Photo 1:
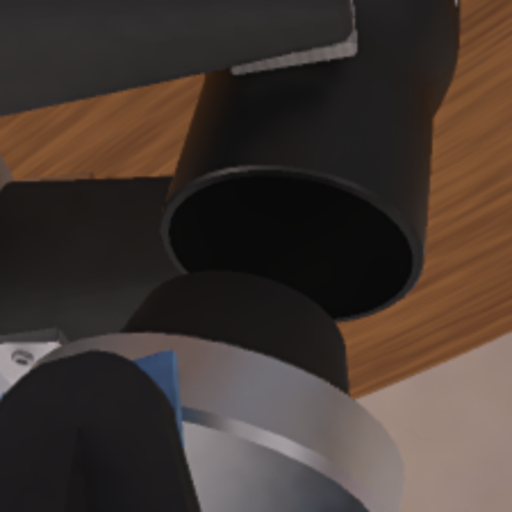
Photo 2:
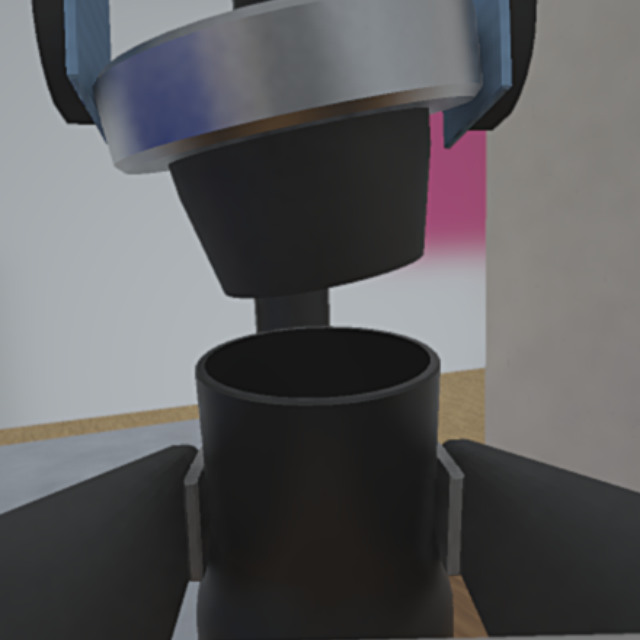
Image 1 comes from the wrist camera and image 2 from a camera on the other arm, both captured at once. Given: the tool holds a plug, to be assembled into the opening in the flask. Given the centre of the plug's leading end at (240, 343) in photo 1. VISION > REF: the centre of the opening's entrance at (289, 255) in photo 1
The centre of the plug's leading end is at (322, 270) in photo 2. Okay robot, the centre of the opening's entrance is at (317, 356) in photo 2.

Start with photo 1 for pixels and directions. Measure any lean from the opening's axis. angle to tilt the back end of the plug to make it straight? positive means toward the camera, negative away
-9°
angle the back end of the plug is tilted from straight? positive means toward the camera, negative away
+9°
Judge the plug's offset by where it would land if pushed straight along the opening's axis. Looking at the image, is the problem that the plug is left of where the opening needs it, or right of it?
It's left of it.
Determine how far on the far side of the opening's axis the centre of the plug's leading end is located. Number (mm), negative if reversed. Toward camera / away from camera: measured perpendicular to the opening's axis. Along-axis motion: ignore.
2.4
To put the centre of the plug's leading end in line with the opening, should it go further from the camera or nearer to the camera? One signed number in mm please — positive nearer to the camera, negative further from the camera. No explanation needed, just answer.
2.4
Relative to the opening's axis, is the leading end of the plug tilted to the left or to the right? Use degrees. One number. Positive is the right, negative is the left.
2
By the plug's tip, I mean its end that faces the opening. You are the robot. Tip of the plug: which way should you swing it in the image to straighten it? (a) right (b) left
b
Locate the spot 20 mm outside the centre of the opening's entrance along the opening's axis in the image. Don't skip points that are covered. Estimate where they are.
(261, 386)
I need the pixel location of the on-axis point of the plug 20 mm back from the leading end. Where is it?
(200, 473)
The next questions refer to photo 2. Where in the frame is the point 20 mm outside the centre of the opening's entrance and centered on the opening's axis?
(312, 218)
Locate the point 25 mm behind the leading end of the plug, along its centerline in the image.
(283, 68)
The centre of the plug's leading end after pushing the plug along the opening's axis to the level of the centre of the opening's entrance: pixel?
(325, 365)
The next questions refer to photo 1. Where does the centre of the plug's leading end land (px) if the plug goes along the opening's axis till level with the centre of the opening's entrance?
(260, 259)
